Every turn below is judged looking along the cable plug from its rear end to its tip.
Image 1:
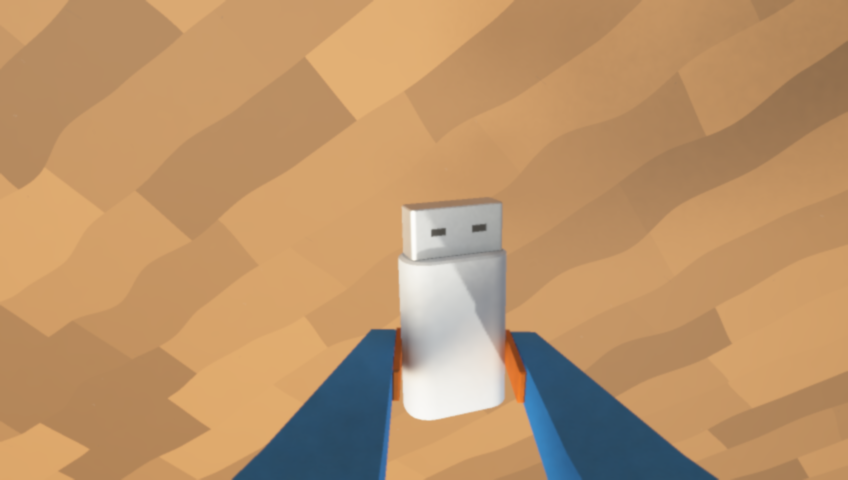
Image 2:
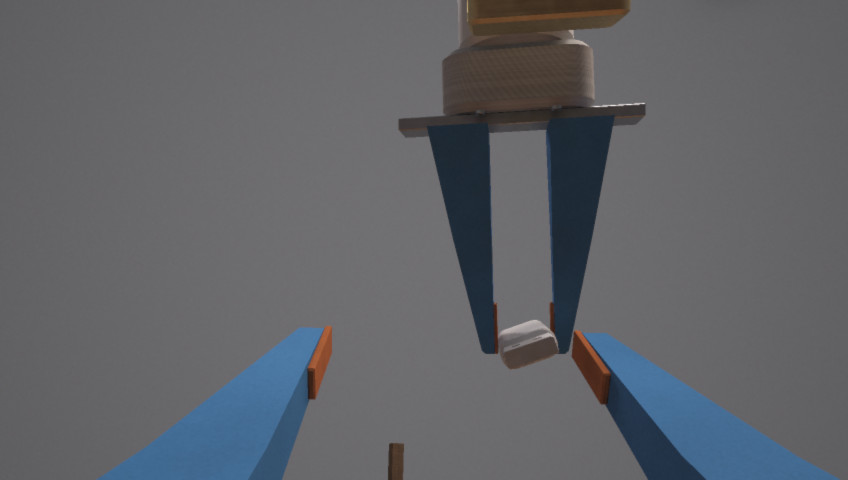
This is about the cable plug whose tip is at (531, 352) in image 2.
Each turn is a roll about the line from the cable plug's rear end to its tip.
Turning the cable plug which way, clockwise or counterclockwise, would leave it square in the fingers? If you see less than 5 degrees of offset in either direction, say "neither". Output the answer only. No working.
Counterclockwise
